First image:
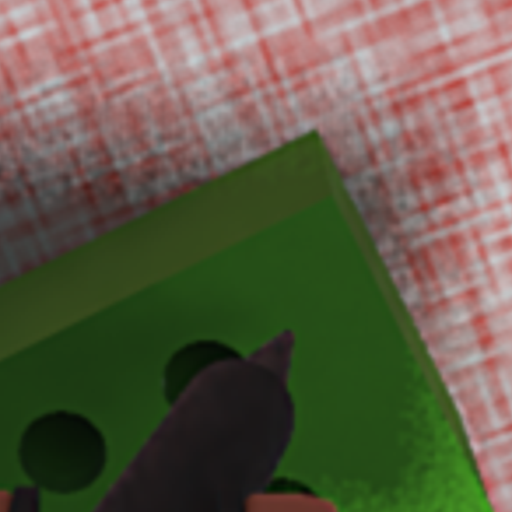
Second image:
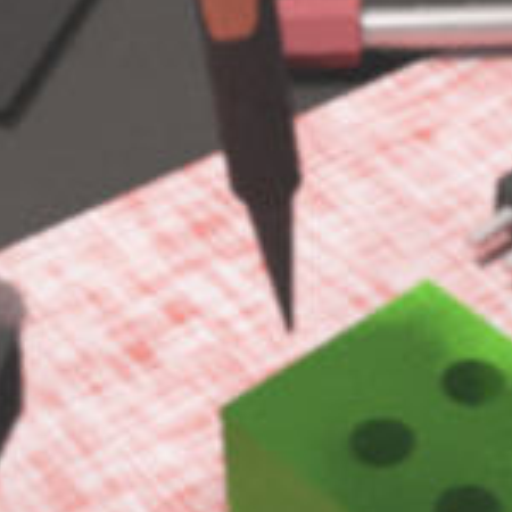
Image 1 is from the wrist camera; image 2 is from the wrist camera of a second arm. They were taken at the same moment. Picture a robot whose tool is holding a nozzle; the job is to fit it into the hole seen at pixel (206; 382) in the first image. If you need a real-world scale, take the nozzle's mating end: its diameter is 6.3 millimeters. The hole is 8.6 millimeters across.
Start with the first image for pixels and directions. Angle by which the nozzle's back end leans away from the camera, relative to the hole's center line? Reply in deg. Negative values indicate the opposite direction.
-6

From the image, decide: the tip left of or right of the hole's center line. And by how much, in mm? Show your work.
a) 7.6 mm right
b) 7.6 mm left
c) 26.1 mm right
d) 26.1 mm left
Tip at [287, 336], hole at [206, 382]
Gap along the axis ≈ 15.2 mm
Pushed straight in, it lands at [281, 288]
Its miss has a component of 80.2 px right
Scale that way ≈ 10.58 px/mm
Offset = 80.2 / 10.58 = 7.6 mm
So: a

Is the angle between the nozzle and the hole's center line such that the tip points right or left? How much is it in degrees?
9 degrees right

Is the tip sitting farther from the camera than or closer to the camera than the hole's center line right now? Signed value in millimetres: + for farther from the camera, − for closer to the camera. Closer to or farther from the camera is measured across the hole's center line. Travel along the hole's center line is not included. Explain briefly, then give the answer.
The first image: tip at [287, 336], hole at [206, 382]
The second image: tip at [290, 330], hole at [381, 442]
Let g be the gap along the axis, d the offset away from the first image's camera, and s the offset to the right in the first image
s ≈ 7.6 mm
In the first image it looks -4.0 mm out along the axis: 0.32 g + 0.95 d - 0.06 s = -4.0
In the second image it looks 13.9 mm out along the axis: 0.7 g + 0.21 d + 0.69 s = 13.9
Solving: g = 15.0 mm, d = -8.8 mm
So: -8.8
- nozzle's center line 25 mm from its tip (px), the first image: [245, 404]
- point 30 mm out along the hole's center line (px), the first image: [206, 500]
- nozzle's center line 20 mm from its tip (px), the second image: [273, 227]
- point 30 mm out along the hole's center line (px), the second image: [377, 262]
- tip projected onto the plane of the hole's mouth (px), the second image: [295, 417]
